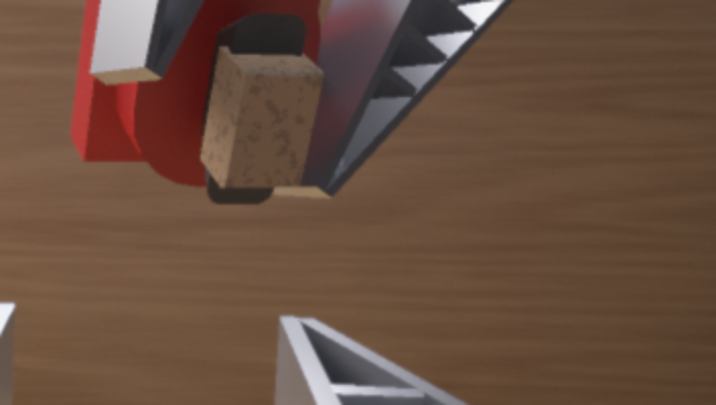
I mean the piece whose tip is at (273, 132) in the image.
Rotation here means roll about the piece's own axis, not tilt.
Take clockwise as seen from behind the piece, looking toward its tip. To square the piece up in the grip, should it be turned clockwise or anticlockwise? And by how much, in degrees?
anticlockwise, 32 degrees
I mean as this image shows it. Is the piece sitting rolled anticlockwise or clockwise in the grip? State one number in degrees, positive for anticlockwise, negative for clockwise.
+32
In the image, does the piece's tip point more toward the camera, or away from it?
toward
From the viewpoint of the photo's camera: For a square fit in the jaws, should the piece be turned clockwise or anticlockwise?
clockwise
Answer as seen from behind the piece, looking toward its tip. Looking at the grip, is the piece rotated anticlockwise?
no
